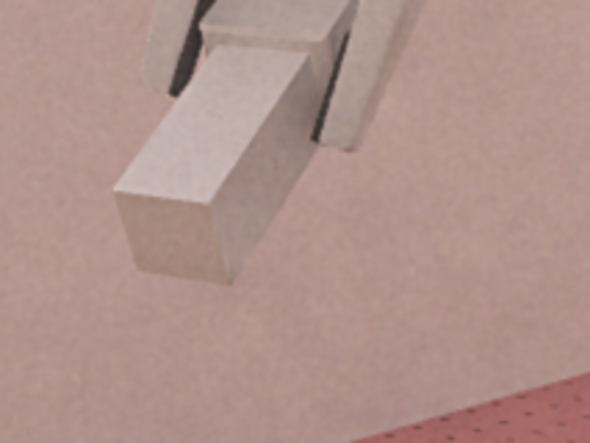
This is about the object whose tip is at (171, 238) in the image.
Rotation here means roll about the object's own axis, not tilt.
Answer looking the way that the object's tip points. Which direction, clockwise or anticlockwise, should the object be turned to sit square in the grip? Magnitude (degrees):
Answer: Anticlockwise, 13°
